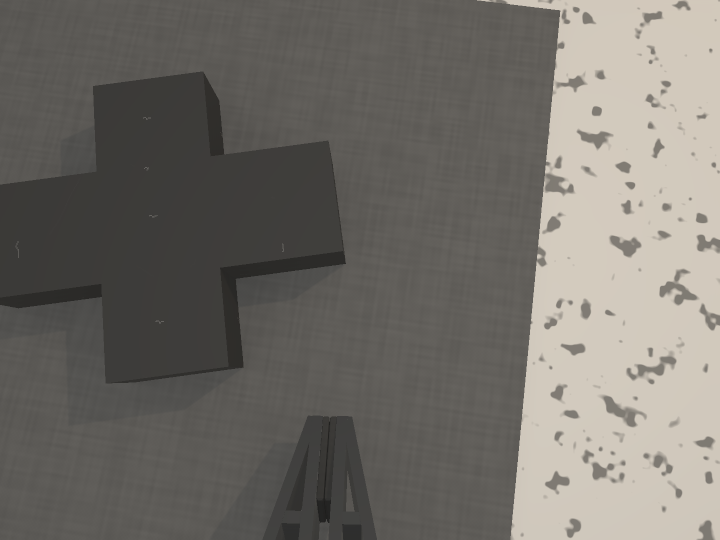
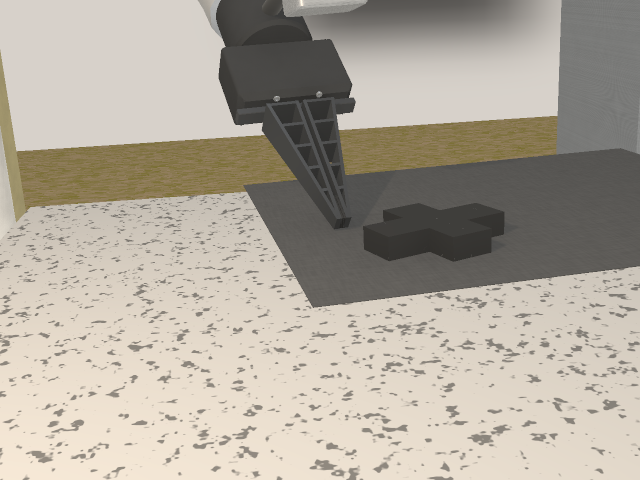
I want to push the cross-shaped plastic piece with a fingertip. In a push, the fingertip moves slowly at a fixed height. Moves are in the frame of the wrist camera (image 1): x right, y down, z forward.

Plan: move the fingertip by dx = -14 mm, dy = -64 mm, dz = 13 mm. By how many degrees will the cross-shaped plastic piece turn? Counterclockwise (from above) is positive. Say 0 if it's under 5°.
20

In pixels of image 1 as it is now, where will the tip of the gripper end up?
(281, 185)
